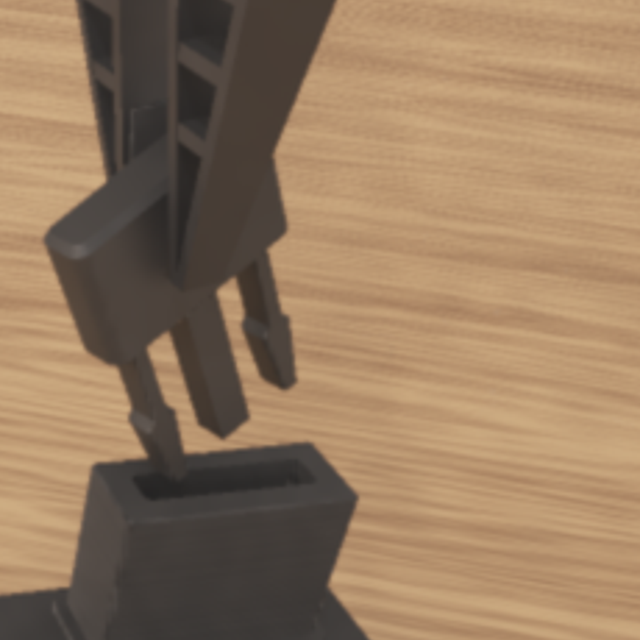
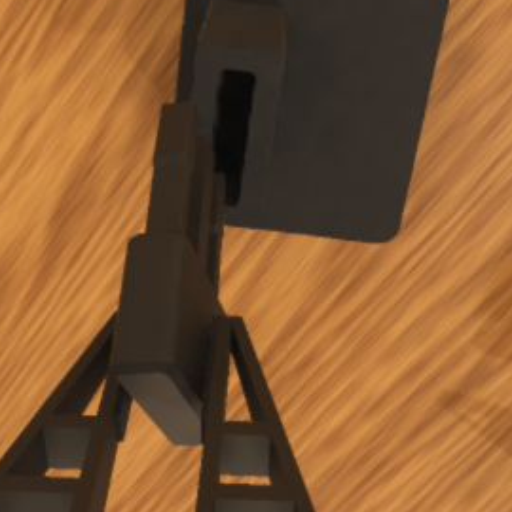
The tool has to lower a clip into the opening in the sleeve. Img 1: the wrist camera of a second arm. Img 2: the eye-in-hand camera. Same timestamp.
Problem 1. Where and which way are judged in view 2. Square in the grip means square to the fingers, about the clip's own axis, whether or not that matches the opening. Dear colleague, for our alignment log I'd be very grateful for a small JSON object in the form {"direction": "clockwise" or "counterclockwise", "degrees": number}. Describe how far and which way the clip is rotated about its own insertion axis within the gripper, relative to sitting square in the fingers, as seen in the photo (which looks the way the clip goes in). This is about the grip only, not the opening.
{"direction": "counterclockwise", "degrees": 12}

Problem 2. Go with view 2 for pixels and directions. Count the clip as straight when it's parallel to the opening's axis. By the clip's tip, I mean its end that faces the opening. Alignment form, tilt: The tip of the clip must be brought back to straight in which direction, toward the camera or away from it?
The tip must be brought back 27° away from the camera.

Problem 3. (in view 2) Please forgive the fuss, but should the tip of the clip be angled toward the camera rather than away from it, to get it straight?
No

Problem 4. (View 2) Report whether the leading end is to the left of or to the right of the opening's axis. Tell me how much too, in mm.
Left, 5 mm

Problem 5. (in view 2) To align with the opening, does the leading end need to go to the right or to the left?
Right

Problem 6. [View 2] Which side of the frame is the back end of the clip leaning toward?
Right

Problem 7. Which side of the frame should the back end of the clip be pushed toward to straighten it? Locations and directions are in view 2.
Left

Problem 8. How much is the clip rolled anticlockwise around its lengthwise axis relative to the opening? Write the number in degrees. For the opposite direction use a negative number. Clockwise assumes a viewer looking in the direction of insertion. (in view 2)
+17

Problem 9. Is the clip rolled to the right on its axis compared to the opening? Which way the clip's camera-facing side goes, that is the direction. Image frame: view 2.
No
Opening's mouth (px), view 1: (224,479)
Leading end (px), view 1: (224,424)
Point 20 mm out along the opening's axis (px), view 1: (258,348)
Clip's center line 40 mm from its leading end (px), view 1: (156,187)
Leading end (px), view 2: (195,144)
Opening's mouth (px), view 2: (229,139)
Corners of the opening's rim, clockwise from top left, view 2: (219,67), (256,72), (238,207), (203,203)
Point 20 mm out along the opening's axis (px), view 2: (219,199)
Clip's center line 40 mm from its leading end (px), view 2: (172,391)
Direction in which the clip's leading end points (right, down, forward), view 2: [0.00, -0.74, 0.67]
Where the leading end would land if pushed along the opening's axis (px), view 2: (199,130)
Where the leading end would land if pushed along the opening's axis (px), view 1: (216,457)
